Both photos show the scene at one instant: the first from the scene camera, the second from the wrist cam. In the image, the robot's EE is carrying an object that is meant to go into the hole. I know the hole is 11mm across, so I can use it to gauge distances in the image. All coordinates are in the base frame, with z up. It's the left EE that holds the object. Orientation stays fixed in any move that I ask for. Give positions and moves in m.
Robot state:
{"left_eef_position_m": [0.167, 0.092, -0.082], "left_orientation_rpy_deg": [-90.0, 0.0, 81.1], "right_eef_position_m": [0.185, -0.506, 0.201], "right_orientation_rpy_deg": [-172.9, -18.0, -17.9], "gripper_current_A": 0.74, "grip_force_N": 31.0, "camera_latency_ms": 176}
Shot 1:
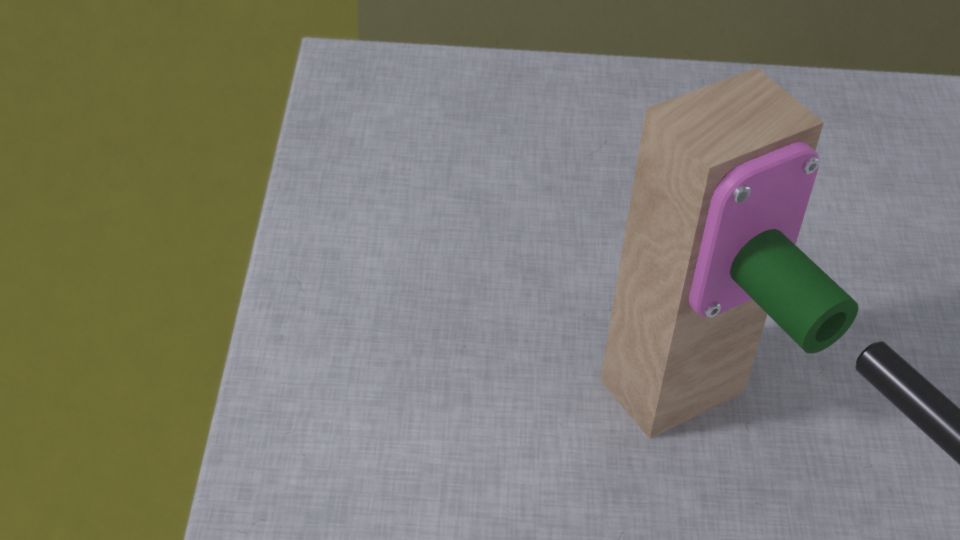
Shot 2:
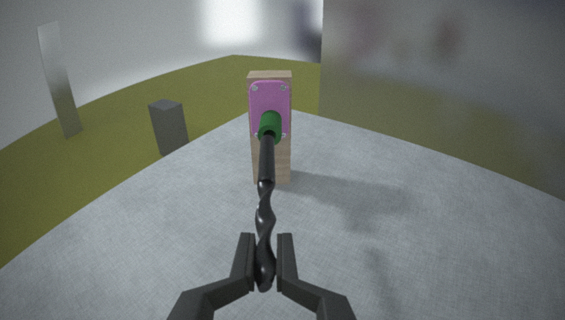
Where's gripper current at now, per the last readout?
0.74 A
